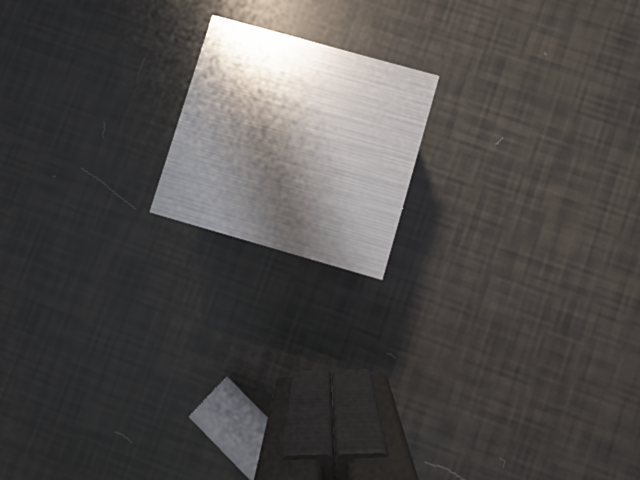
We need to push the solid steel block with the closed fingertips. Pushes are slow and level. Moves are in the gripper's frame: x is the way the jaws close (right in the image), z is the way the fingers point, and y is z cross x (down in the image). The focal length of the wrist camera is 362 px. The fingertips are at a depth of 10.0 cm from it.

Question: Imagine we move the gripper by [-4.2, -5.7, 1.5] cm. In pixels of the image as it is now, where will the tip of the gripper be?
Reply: [178, 191]

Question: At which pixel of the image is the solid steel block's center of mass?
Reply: [299, 161]

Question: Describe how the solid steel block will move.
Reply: It slides, and turns clockwise by about 25° (seen from above).
